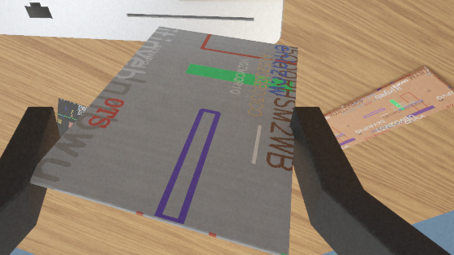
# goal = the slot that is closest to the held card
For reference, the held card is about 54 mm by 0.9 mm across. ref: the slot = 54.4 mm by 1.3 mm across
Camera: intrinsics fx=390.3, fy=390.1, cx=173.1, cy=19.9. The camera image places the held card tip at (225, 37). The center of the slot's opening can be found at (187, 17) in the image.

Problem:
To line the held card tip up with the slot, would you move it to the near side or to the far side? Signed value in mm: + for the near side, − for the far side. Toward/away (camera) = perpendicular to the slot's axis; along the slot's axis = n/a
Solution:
-5.1
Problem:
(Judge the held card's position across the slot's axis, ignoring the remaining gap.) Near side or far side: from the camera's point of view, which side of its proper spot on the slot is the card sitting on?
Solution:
Near side
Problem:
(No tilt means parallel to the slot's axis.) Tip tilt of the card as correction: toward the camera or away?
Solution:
As correction, the tip should be tilted 17.6° toward the camera.
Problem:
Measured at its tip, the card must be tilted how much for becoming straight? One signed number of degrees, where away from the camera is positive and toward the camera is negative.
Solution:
-17.6°
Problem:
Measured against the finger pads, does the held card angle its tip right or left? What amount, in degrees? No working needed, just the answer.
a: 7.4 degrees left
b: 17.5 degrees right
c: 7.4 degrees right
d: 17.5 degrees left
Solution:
b
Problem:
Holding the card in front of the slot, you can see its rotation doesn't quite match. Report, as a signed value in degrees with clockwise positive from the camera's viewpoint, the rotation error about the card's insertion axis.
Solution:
+3.8 degrees
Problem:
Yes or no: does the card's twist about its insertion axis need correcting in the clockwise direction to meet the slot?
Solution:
No
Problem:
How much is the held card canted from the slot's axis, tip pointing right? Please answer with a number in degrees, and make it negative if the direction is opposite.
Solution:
8.6
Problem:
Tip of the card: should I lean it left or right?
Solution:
Left.
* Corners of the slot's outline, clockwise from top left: (128, 14), (250, 18), (250, 20), (129, 16)
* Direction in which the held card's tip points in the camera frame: [0.30, -0.36, 0.88]
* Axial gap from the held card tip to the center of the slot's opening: 13.0 mm
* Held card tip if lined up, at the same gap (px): (182, 38)
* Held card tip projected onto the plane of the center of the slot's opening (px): (228, 15)
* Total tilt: 19.5 degrees
